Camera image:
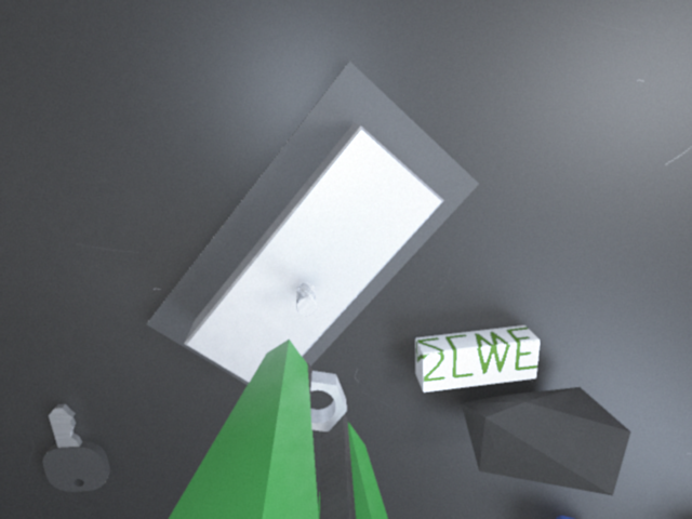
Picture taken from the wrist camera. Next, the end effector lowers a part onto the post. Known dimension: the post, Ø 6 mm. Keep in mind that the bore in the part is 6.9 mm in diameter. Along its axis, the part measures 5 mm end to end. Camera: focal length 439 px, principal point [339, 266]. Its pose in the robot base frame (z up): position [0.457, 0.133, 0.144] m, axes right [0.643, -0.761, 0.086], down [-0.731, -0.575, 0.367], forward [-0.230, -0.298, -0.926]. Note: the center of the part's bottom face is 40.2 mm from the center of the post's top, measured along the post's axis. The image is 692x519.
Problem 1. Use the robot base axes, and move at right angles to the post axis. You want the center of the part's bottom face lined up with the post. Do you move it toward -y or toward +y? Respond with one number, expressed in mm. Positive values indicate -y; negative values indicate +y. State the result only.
-0.7
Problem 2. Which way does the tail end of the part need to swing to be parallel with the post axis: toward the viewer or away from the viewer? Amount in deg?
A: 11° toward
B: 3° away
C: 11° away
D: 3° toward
C
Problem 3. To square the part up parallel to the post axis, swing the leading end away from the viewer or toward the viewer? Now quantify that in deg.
11° toward
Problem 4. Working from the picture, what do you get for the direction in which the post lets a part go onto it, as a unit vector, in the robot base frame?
[0.00, 0.00, -1.00]
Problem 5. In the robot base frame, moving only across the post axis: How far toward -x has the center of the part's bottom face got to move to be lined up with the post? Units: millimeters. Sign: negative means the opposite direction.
1.9
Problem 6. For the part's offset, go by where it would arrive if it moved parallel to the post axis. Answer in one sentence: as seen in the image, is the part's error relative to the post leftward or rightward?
Its error is rightward.
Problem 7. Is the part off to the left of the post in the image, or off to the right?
It's off to the right.
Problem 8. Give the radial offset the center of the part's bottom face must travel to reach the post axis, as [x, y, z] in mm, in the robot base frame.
[-1.9, 0.7, 0.0]
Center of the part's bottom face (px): [318, 393]
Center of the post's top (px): [306, 307]
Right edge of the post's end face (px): [316, 306]
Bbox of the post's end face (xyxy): [296, 298, 316, 316]
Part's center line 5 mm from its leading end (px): [317, 406]
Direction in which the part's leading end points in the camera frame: [-0.03, -0.19, 0.98]
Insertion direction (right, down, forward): [-0.09, -0.37, 0.93]
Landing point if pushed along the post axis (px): [312, 304]
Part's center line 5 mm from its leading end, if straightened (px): [319, 410]
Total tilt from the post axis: 11°
